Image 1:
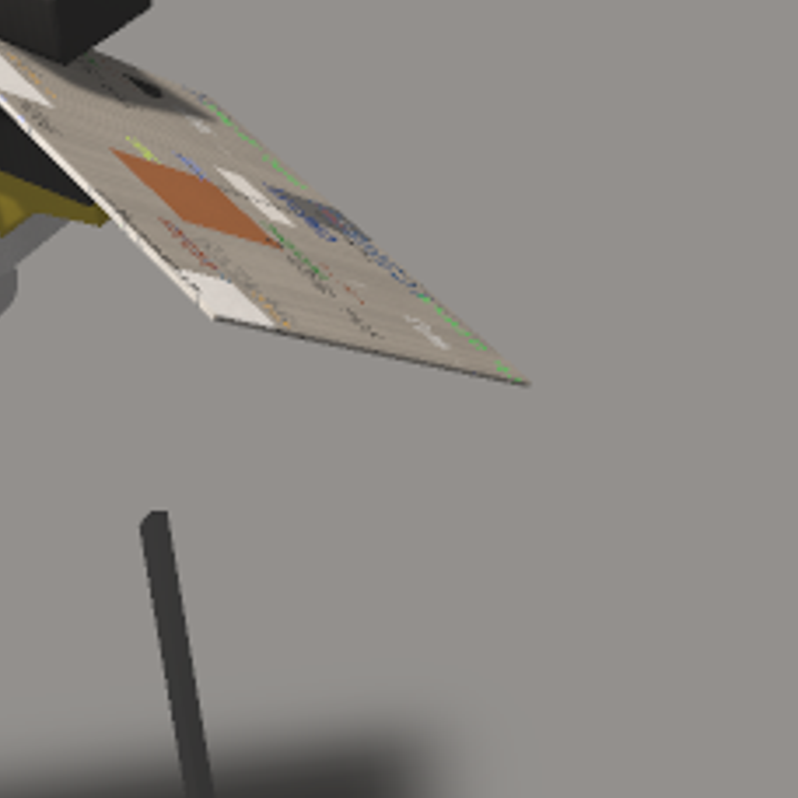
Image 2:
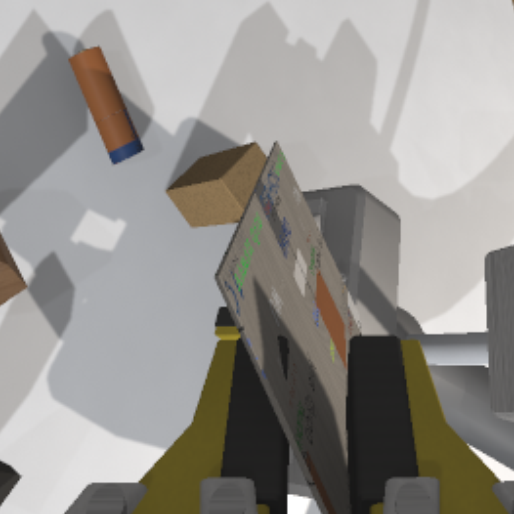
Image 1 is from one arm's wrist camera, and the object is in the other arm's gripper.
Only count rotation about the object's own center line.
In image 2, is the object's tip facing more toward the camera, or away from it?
away
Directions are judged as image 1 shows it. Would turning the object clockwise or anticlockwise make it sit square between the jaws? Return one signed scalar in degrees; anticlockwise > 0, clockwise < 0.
26.1
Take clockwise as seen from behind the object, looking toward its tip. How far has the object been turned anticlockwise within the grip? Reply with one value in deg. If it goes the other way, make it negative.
26.1
